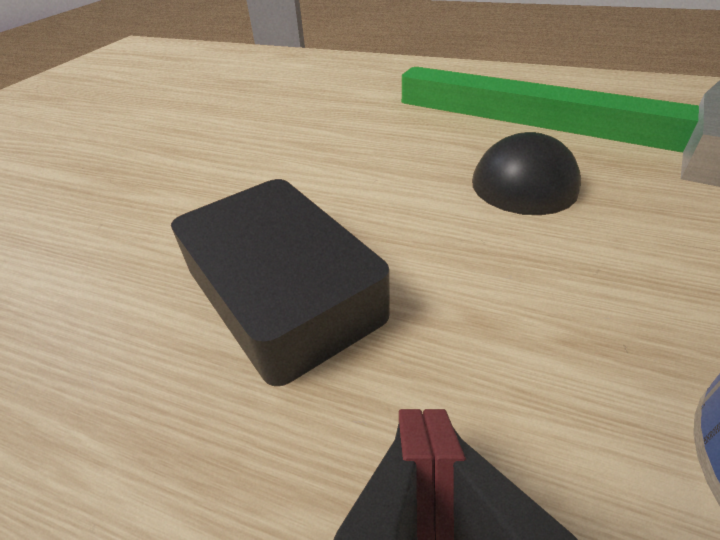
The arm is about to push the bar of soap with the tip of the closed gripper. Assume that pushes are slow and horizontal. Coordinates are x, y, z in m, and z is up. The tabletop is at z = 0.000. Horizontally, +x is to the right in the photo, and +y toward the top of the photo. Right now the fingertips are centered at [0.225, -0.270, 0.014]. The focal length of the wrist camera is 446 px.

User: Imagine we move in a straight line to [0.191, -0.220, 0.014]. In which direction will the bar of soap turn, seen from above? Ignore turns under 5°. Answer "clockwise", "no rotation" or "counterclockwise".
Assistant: no rotation

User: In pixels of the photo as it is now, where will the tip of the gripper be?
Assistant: [312, 313]

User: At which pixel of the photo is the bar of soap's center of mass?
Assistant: [277, 267]
